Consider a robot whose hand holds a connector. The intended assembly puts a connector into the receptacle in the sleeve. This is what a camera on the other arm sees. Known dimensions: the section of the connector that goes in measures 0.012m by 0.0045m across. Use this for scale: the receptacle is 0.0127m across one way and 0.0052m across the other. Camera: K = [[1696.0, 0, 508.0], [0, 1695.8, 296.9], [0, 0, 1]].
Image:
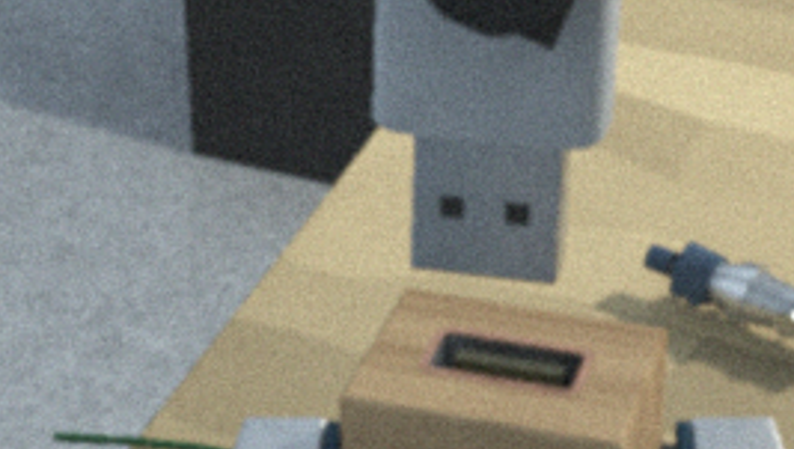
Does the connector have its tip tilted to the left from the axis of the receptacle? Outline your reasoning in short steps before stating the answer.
Tip at (487, 268)
10 mm back along its center line: (492, 150)
If it were straight, that would be at (484, 162)
The difference has a component of 9.1 px to the right
At about 12.73 px/mm, that's 9.1 / 12.73 = 0.7 mm
Its back end leans asin(0.7 / 10) = 4° that way, so its tip points to the left
So: Yes
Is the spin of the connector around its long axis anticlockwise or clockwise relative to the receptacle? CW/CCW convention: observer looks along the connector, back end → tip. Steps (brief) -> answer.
Across its tip, its midline runs from (415, 260) to (560, 277)
Matched to the receptacle, that would run from (417, 258) to (558, 279)
So it's rolled about 6° anticlockwise
So: Anticlockwise
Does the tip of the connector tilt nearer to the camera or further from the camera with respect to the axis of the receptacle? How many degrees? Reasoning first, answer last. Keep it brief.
If it were straight, the connector would be seen about 56° from end-on
It's seen about 70° from end-on
Its back end leans 70 - 56 = 14° further from the camera, so its tip points nearer to the camera
So: 14° nearer
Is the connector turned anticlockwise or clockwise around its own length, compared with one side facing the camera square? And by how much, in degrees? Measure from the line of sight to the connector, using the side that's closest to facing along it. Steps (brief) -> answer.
Across its tip, its midline runs from (415, 260) to (560, 277)
Square to the camera, that would run from (413, 265) to (560, 272)
So it's rolled about 10° clockwise
So: 10° clockwise
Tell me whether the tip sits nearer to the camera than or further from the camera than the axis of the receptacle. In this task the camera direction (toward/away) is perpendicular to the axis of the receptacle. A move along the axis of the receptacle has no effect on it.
Nearer
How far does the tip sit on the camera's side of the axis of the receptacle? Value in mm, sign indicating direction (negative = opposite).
1.2
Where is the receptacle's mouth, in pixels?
(506, 360)
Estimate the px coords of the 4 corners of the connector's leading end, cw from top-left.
(421, 252), (564, 267), (555, 286), (408, 270)
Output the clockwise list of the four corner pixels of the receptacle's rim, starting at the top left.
(445, 331), (586, 354), (571, 391), (426, 366)
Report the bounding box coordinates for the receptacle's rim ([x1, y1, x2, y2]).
[426, 331, 586, 391]
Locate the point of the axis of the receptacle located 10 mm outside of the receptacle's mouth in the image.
(504, 263)
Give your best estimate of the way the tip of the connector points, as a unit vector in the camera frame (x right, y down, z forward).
[-0.05, 0.93, 0.36]
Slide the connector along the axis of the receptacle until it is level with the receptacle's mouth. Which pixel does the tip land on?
(490, 369)
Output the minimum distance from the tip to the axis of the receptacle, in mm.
1.9
